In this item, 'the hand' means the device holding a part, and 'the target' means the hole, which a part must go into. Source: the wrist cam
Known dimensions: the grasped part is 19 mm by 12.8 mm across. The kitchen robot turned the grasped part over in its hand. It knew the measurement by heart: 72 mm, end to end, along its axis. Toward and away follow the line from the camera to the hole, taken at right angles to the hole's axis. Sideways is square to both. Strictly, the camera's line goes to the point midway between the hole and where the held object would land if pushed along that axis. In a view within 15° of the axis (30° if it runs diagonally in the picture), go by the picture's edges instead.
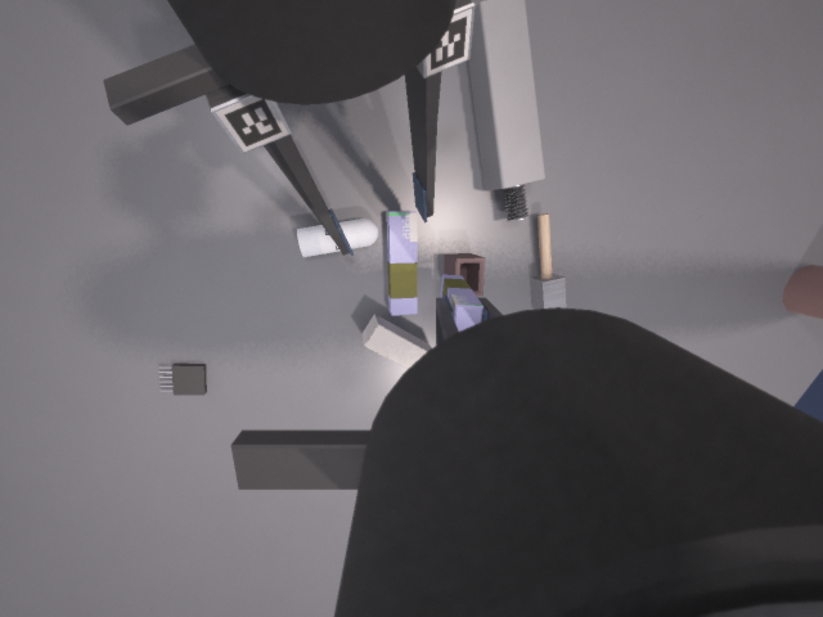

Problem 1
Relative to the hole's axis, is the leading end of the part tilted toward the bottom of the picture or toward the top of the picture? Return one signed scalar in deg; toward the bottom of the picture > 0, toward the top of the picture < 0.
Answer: -7

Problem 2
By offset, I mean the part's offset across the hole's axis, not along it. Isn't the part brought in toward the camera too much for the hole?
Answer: Yes

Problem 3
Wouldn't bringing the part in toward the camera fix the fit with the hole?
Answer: No
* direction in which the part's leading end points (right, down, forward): [0.00, -0.29, 0.96]
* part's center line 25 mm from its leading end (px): (455, 298)
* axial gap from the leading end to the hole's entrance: 7.5 mm
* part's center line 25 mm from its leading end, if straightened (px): (463, 297)
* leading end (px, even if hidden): (450, 288)

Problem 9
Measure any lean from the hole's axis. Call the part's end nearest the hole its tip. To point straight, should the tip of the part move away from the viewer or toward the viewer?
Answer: toward

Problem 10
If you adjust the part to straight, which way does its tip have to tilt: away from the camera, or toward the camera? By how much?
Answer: Toward the camera, 9 degrees
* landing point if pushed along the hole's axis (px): (447, 286)
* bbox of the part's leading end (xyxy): [440, 275, 460, 302]

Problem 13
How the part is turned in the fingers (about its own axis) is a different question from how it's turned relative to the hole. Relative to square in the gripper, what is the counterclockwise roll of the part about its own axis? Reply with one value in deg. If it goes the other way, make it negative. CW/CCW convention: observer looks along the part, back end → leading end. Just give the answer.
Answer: -4
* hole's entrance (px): (470, 277)
